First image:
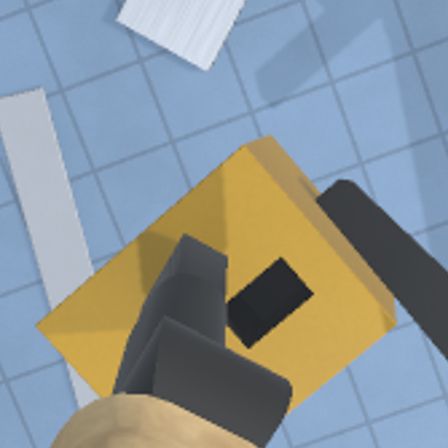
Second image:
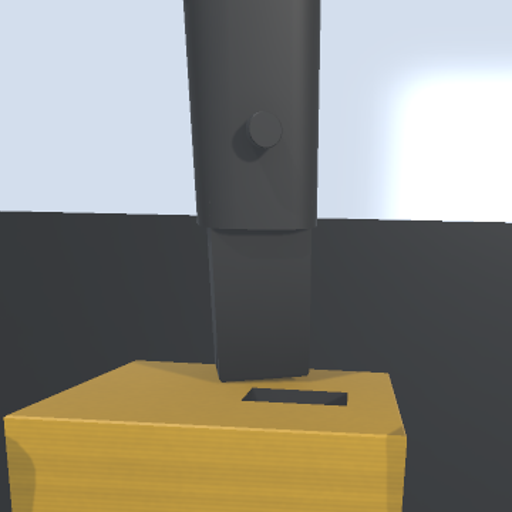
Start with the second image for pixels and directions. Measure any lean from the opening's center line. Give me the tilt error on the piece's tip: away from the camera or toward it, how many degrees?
Away from the camera, 10.5°
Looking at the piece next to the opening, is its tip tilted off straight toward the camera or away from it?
Its tip is tilted off away from the camera.
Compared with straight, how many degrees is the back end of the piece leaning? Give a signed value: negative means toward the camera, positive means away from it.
-10.5°
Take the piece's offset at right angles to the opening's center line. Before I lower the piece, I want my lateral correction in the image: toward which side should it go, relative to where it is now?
The right.
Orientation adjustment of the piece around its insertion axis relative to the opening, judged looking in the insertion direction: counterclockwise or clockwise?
clockwise
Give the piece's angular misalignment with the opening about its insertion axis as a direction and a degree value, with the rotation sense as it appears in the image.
anticlockwise 18.6 deg
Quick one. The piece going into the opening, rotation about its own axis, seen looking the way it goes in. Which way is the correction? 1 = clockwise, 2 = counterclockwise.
1
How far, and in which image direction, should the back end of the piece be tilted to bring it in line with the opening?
1.6° to the right
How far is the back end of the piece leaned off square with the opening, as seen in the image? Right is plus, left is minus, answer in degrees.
-1.6°
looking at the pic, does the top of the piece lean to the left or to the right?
left
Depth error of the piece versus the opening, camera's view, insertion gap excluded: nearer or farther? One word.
farther
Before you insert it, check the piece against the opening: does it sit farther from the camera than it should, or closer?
Farther
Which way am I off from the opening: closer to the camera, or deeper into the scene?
Deeper into the scene.
